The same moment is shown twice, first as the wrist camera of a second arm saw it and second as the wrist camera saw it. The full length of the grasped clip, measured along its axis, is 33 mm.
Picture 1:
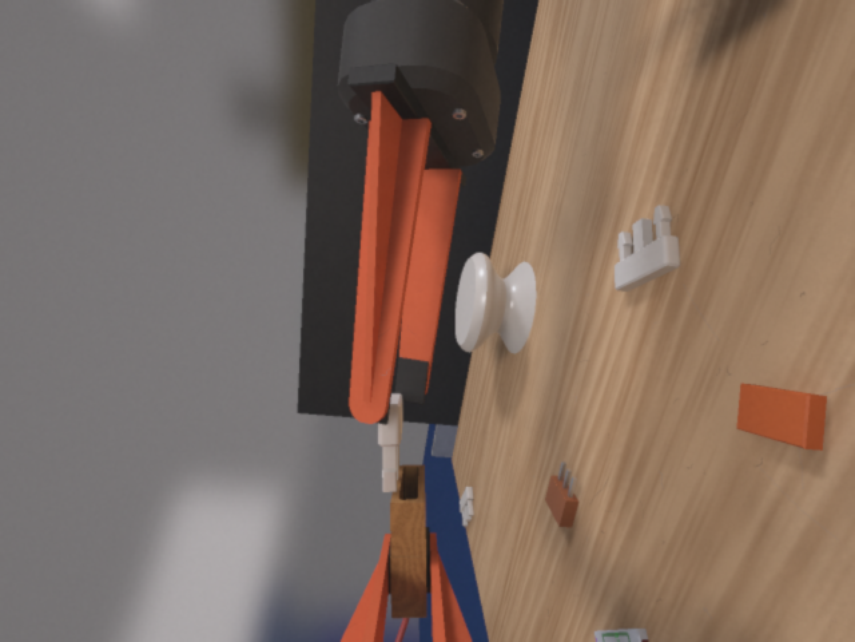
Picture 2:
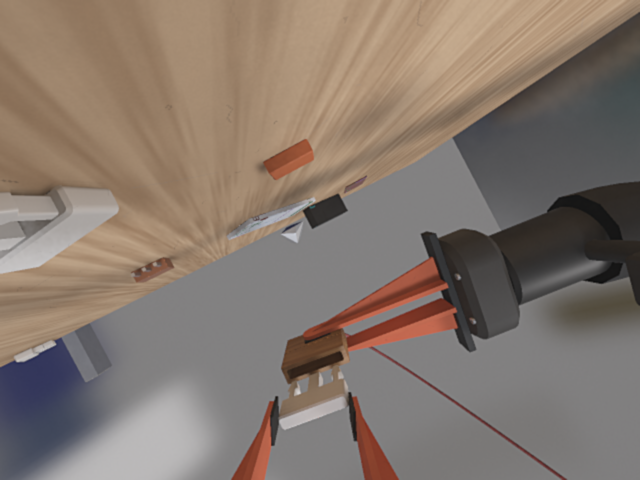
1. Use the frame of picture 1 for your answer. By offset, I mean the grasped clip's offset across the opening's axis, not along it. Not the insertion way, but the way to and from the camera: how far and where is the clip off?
2.9 mm too far from the camera
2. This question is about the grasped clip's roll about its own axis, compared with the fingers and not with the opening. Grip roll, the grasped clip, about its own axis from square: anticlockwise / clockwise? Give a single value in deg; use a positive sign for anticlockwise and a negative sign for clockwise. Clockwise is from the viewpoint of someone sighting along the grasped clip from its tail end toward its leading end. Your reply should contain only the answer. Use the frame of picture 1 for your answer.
+21
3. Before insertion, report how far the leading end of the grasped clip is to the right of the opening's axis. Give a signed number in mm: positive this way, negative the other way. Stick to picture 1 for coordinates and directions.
-7.4
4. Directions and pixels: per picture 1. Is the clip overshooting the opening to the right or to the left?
left
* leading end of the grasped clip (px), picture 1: [391, 478]
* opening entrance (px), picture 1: [409, 481]
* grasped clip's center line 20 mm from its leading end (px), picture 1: [391, 429]
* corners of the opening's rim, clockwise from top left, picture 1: [403, 466], [418, 466], [417, 499], [398, 500]
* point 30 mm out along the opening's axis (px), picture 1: [408, 408]
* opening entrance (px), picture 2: [315, 365]
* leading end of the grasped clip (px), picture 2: [316, 376]
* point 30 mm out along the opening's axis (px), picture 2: [314, 394]
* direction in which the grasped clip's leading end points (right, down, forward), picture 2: [0.04, -0.15, 0.99]
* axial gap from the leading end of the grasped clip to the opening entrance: 0.6 mm
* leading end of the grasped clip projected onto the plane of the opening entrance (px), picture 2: [316, 376]
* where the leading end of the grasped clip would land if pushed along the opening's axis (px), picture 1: [391, 479]
